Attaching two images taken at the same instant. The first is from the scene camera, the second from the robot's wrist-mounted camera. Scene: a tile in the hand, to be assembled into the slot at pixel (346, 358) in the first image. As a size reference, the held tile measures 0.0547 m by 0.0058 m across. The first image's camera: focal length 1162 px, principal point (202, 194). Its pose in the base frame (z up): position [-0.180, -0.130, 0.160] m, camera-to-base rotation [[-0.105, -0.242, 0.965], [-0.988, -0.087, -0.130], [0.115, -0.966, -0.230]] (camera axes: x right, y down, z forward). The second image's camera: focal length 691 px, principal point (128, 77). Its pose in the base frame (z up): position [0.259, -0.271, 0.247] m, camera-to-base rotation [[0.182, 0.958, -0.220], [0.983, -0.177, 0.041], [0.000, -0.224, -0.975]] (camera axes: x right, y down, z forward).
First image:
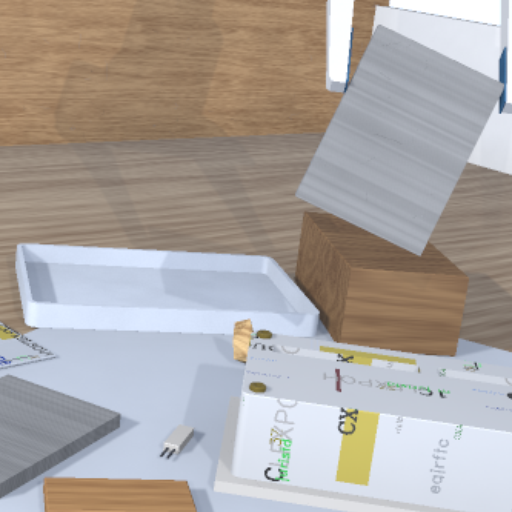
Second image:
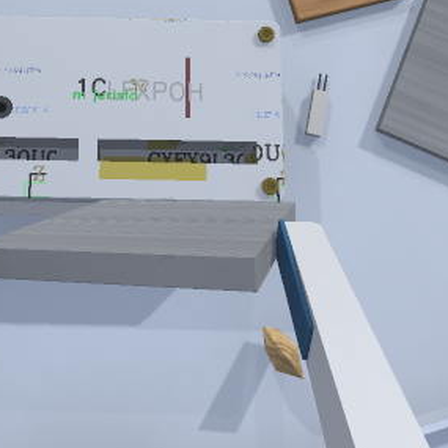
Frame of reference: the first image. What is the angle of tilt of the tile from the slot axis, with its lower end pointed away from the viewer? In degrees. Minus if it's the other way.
-12

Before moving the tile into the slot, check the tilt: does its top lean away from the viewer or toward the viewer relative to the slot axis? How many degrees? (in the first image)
Away, 12°

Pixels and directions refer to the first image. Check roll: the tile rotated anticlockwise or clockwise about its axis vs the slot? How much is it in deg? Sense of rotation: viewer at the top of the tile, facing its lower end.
Anticlockwise, 1°

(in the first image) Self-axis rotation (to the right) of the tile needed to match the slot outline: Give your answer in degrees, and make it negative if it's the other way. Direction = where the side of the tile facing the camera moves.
-1

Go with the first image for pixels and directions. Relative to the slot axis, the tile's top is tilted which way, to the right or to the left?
Right

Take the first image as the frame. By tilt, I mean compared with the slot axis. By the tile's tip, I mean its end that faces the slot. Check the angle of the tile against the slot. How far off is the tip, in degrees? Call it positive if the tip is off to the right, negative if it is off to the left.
-17°

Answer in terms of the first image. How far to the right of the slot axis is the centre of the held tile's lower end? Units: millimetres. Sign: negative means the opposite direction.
-4

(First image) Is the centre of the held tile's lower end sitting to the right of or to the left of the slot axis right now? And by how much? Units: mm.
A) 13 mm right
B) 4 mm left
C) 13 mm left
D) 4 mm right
B

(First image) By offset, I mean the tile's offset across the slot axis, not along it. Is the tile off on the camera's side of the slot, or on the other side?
the other side

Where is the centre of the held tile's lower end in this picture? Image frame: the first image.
(356, 225)

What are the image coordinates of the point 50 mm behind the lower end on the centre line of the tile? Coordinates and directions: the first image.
(413, 111)

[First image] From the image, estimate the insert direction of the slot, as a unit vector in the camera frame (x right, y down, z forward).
[-0.12, 0.97, 0.23]

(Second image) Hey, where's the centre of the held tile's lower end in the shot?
(196, 211)

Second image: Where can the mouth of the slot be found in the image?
(177, 151)

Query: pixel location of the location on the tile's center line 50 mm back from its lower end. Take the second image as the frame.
(143, 242)

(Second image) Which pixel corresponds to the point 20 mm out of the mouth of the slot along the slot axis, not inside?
(181, 144)

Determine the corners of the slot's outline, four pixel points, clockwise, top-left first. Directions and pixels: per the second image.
(97, 138), (256, 141), (257, 164), (97, 161)

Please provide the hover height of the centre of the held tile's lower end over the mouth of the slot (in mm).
48 mm

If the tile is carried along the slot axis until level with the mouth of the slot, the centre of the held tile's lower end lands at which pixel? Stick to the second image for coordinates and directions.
(183, 215)

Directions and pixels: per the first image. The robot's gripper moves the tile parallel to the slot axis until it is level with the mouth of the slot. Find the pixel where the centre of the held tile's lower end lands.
(339, 338)

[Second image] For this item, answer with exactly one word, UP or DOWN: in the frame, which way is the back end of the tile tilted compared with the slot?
DOWN
